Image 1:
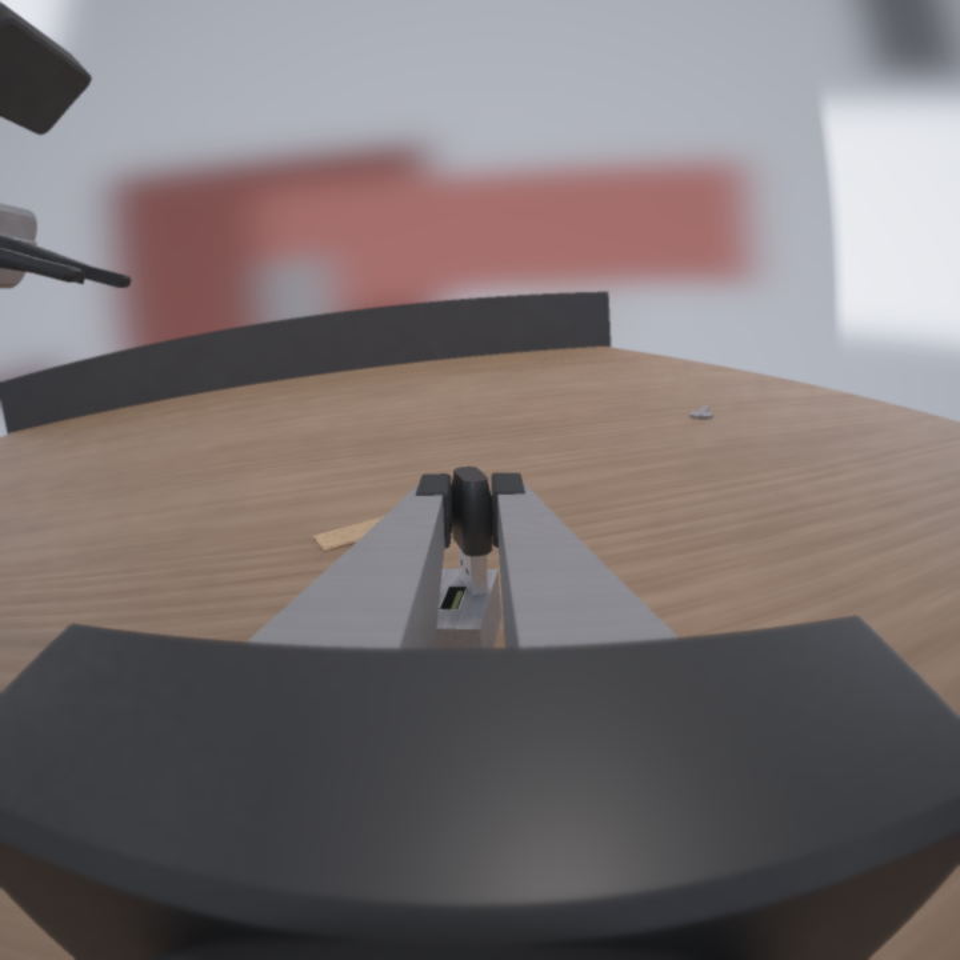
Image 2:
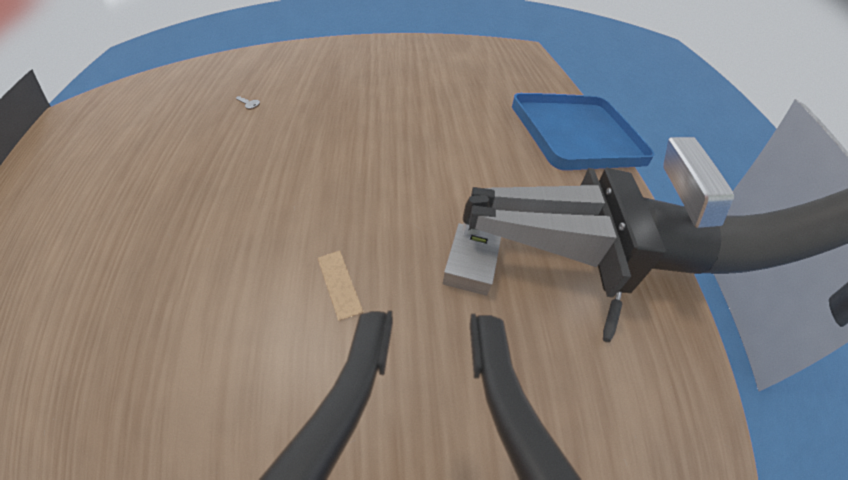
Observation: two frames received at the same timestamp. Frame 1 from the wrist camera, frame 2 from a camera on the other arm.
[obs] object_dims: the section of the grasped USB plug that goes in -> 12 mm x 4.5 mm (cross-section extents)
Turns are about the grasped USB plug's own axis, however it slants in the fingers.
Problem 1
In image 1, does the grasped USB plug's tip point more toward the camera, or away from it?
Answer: away

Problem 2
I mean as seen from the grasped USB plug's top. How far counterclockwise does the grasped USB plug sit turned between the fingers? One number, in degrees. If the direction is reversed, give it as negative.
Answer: 17.3
